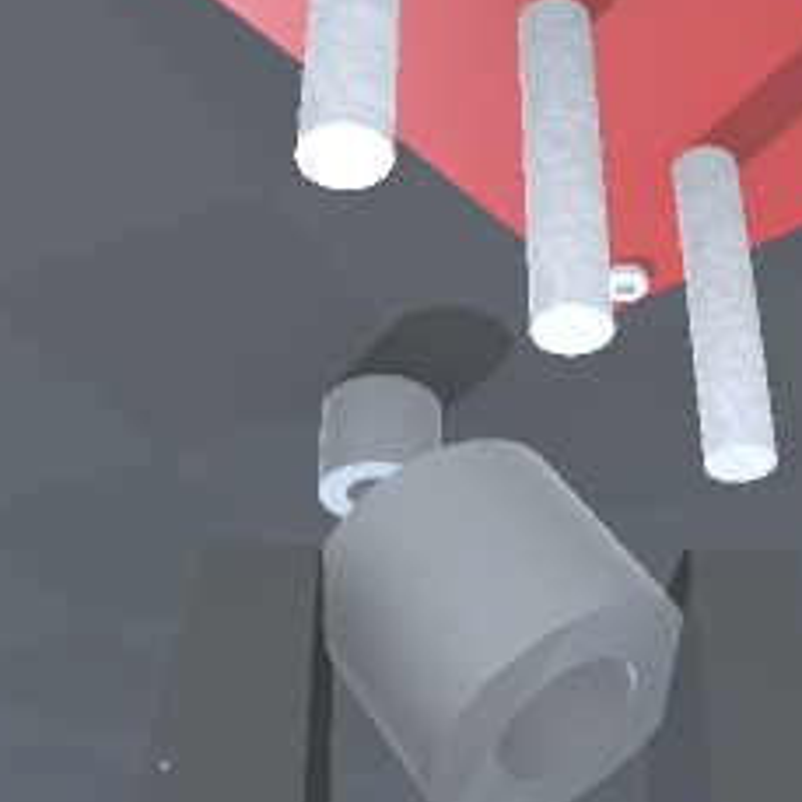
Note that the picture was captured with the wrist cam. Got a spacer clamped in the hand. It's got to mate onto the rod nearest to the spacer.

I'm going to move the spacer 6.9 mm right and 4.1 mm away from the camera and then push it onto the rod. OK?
Not yet. That move goes the wrong way. Swing the spacer's rear end 30° left and 17° away from the camera, pivoting on its leading end. Move the spacer 6.9 mm left and 4.1 mm away from the camera. Then slide it straight on.
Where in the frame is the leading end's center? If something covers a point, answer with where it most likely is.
(433, 552)
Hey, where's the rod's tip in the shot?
(344, 157)
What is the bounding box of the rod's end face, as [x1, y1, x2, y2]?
[296, 123, 393, 189]
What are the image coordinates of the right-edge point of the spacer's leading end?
(553, 507)
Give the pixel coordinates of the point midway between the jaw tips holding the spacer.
(497, 595)
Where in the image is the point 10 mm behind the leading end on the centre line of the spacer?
(520, 662)
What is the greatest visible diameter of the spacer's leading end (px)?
286
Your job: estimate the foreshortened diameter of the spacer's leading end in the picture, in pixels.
171
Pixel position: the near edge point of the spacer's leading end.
(420, 452)
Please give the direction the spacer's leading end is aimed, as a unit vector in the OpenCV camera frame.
[-0.50, -0.62, 0.61]
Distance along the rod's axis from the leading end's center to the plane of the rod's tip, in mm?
36.2 mm
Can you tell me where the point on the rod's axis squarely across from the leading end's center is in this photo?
(322, 579)
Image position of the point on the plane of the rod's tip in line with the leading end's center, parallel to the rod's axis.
(437, 123)
